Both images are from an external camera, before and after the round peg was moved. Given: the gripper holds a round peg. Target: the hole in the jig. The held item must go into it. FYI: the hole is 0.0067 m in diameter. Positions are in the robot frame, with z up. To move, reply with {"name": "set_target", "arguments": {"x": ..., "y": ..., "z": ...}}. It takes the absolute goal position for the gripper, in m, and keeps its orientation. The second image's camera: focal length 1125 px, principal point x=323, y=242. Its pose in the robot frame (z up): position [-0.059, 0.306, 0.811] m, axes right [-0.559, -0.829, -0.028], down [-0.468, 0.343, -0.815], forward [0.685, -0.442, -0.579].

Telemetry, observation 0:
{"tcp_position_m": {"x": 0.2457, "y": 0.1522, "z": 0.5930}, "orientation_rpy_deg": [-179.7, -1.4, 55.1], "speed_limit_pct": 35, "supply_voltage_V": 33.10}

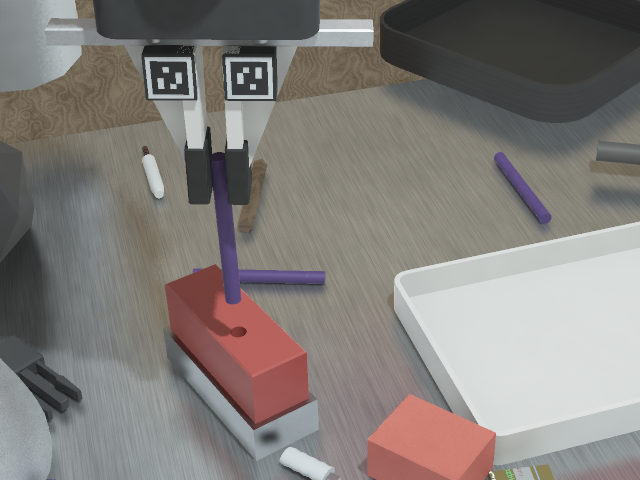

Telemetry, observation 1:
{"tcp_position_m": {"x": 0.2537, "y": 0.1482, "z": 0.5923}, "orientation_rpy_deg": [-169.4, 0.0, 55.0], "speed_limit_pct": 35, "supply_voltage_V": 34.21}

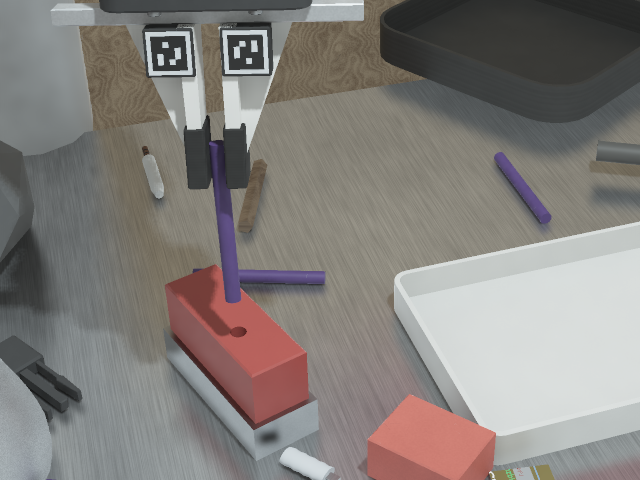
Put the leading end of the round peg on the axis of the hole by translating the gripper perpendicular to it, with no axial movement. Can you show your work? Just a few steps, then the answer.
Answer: Now at {"x": 0.2537, "y": 0.1482, "z": 0.5923}
Move by {"x": 0.0046, "y": -0.0032, "z": 0.0000}
x: 0.2537 + 0.0046 = 0.2583
y: 0.1482 - 0.0032 = 0.1450
z: 0.5923 + 0.0000 = 0.5923
Answer: {"name": "set_target", "arguments": {"x": 0.2583, "y": 0.1450, "z": 0.5923}}

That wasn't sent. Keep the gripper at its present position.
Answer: {"name": "set_target", "arguments": {"x": 0.2537, "y": 0.1482, "z": 0.5923}}
